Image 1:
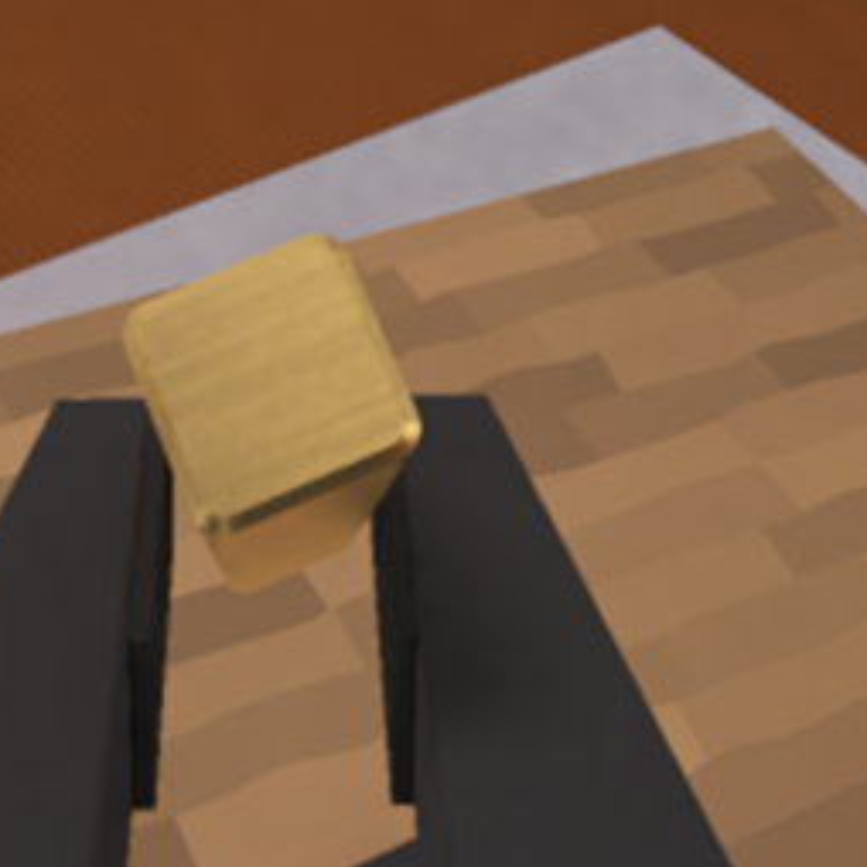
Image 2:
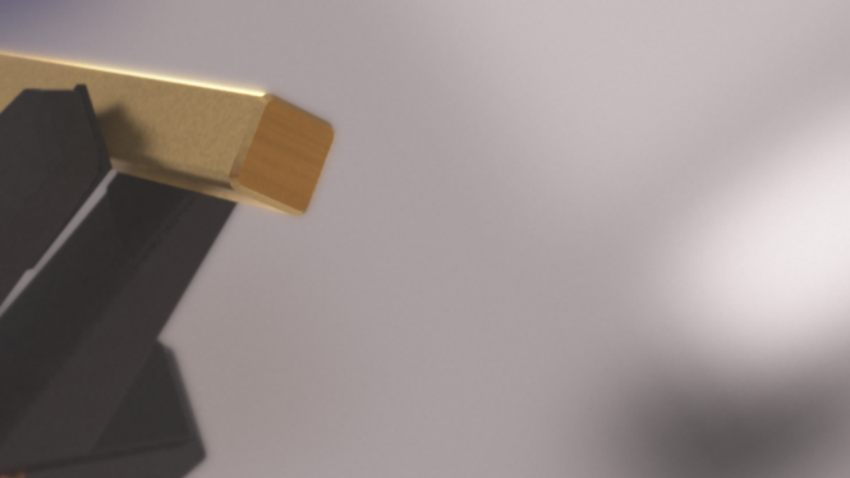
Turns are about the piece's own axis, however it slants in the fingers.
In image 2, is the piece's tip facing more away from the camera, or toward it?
toward
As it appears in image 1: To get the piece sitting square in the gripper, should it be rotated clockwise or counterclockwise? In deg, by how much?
clockwise, 22°
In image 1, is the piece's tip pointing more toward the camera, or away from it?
away
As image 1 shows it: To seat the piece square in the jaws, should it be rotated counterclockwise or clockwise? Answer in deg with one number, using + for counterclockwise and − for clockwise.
-22
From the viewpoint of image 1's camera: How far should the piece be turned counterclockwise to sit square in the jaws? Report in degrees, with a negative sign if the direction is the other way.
-22
